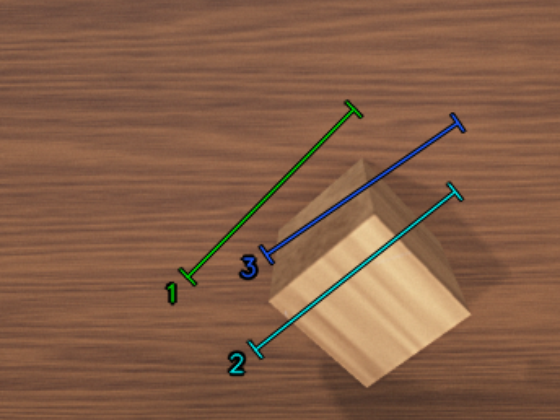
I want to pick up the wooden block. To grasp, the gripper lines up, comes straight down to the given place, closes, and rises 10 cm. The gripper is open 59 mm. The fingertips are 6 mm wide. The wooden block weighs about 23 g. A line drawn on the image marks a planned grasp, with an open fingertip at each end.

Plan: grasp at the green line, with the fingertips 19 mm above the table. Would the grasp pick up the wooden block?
No
